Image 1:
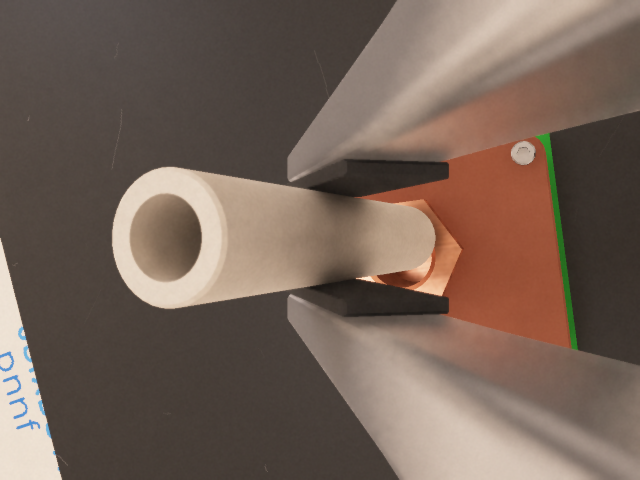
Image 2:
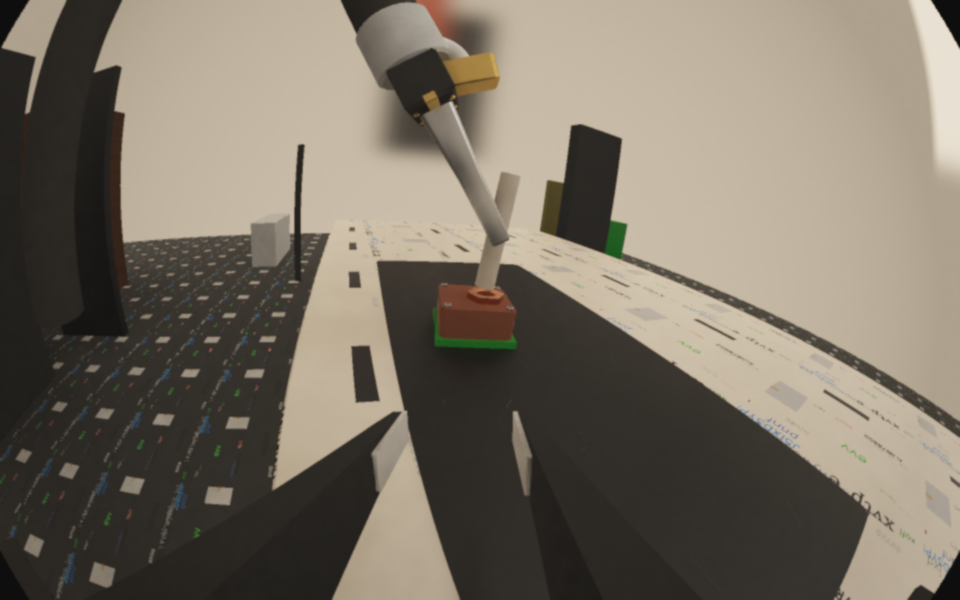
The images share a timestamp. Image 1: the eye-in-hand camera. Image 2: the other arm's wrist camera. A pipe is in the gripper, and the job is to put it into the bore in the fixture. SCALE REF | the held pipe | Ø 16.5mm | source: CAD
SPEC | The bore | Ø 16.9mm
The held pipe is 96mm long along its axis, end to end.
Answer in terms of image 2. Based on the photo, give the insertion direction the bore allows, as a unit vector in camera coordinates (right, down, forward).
[-0.11, 0.94, 0.32]

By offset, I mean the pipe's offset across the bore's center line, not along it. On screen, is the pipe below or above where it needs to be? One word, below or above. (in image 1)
above

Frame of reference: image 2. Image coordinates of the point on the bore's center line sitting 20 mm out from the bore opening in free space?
(488, 270)

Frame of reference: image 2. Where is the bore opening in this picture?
(486, 292)

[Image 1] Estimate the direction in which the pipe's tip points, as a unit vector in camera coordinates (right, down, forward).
[0.41, 0.00, 0.91]

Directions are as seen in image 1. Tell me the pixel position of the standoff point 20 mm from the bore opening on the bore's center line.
(383, 259)

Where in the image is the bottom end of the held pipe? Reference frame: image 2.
(484, 285)

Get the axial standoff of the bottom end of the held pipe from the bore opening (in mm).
7.5

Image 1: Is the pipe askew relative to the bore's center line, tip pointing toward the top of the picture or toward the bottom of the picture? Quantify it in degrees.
0 degrees

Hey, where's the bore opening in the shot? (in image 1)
(399, 256)

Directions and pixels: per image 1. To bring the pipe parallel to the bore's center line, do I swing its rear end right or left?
right

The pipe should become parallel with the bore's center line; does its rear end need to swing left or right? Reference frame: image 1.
right

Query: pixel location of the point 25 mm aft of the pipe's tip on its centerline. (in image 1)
(370, 238)

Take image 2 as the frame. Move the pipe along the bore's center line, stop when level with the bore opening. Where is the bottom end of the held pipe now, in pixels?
(483, 294)

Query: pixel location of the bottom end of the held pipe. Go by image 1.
(403, 238)

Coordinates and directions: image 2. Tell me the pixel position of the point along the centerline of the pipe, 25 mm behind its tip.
(491, 257)

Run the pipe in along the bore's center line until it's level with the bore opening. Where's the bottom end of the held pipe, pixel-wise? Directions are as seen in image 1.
(408, 237)

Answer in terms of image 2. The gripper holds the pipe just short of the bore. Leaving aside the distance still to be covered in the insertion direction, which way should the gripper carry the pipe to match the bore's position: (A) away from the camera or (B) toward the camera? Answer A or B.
A
